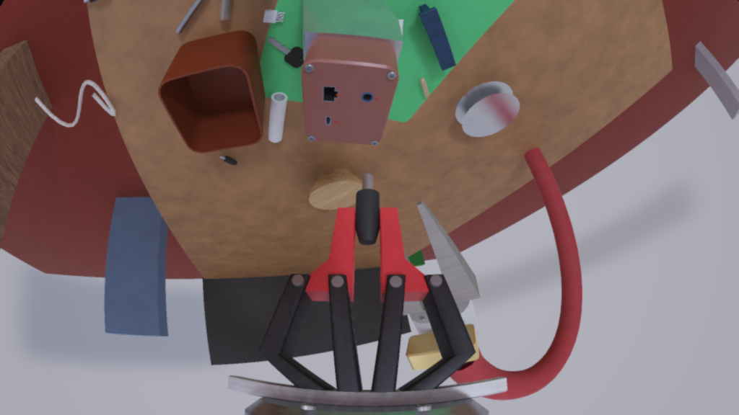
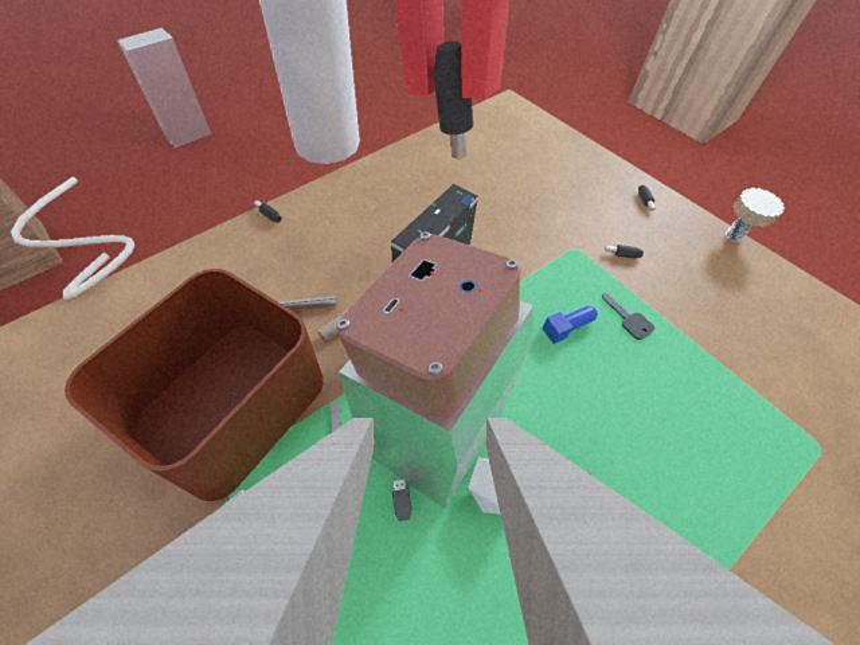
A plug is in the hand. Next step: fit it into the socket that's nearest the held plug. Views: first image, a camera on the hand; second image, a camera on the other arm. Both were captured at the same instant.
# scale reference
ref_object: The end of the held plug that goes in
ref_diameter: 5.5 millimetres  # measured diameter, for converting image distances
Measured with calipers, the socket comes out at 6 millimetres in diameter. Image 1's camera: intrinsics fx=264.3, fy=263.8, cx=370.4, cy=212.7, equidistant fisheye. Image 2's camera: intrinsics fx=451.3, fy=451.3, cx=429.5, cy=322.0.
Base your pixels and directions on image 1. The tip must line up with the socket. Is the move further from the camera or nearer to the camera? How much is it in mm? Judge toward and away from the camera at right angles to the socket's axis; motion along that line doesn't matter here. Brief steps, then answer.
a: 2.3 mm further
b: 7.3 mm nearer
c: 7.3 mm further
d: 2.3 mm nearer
Image 1: tip at (367, 175), socket at (367, 97)
Image 2: tip at (459, 156), socket at (467, 286)
Let g be the gap along the axis, d the offset away from image 1's camera, and s the offset to the right in image 1
s ≈ 0.7 mm
In image 1 it looks 38.8 mm out along the axis: 0.64 g + 0.76 d = 38.8
In image 2 it looks 45.6 mm out along the axis: 0.7 g - 0.63 d - 0.33 s = 45.6
Solving: g = 63.4 mm, d = -2.3 mm
Answer: a
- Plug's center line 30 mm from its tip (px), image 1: (367, 231)
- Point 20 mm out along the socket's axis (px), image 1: (367, 118)
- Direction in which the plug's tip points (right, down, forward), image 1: [0.00, -0.91, 0.42]
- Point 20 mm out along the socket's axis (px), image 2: (464, 253)
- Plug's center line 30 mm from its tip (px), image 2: (450, 65)
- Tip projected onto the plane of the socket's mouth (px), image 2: (471, 283)
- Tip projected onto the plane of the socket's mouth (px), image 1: (368, 94)

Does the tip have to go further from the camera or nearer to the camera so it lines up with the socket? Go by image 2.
Nearer

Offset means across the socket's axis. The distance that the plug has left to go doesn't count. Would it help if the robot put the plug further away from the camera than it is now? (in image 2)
No
